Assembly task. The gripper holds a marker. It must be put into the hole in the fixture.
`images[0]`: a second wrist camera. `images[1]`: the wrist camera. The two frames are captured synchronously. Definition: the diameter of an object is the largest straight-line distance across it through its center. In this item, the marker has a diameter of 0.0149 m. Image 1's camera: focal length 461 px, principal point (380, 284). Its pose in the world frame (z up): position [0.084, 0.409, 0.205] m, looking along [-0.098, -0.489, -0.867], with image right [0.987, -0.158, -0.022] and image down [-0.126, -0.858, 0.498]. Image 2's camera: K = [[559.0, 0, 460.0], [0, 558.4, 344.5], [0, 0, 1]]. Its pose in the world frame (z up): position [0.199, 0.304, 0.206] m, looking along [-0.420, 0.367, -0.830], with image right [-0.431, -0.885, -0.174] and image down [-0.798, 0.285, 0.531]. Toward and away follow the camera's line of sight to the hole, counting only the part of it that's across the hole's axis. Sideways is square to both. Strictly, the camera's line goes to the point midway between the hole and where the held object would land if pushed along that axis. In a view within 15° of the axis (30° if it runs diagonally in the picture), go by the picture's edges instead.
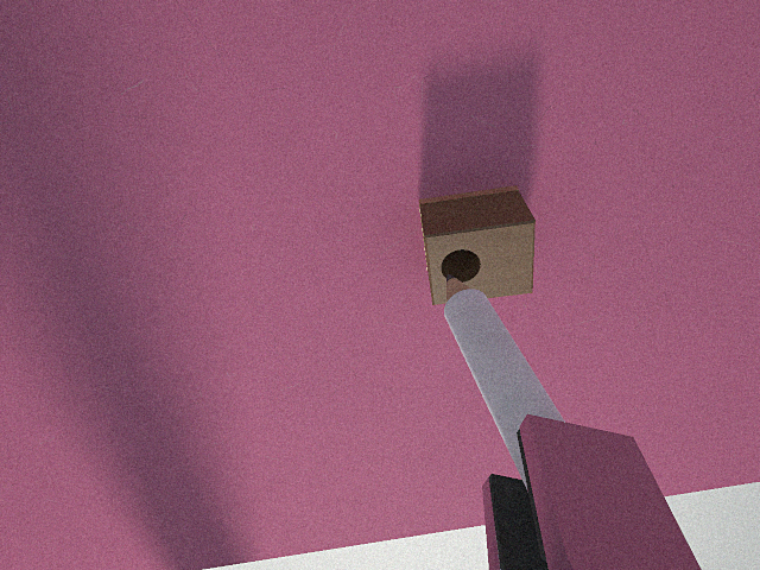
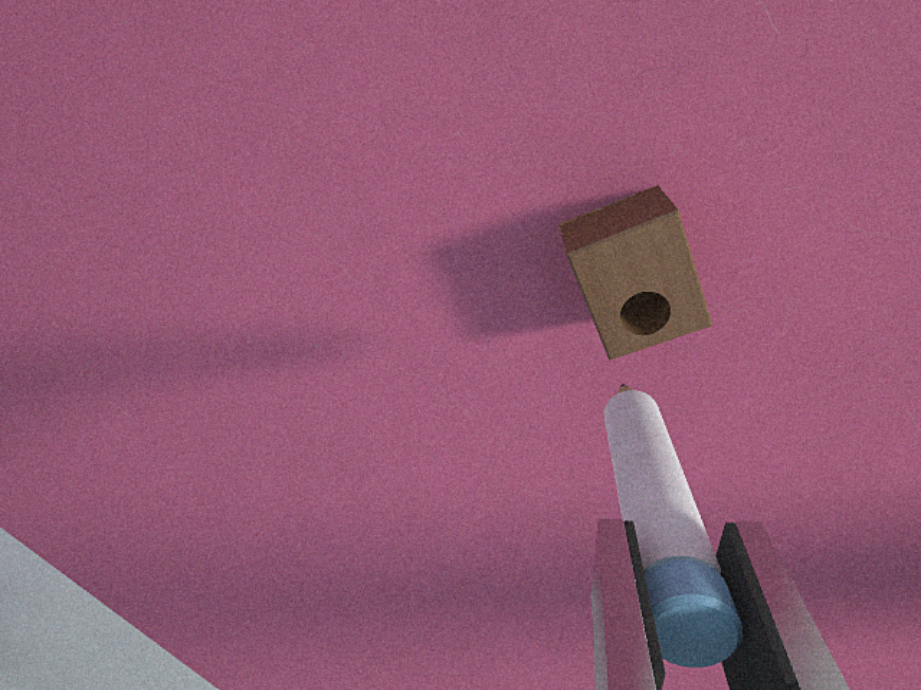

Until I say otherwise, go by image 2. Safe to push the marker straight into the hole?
No. Tilt the marker's tail end 11 degrees away from the camera, pivoting on its leading end. Move the marker 14.1 mm right and 7.2 mm towards the camera. Then push it straight in.
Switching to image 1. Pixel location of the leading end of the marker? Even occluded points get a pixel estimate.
(448, 276)
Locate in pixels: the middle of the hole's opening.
(460, 266)
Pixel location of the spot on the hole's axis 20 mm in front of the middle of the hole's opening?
(467, 294)
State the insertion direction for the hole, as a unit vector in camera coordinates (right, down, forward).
[0.01, -0.58, 0.81]
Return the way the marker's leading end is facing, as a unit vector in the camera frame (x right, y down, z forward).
[-0.18, -0.55, 0.81]
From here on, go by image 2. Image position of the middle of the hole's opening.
(645, 313)
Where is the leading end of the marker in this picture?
(623, 386)
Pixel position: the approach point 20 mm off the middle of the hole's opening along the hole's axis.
(658, 343)
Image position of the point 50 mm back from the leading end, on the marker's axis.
(648, 475)
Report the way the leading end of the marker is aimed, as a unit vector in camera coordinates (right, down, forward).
[0.16, -0.34, 0.93]
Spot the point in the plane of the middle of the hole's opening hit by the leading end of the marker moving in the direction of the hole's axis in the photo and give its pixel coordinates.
(611, 344)
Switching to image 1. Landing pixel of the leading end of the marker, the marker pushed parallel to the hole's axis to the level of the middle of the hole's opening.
(441, 239)
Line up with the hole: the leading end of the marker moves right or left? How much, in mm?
right, 5.4 mm
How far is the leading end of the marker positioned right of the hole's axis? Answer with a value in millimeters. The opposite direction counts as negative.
-5.4
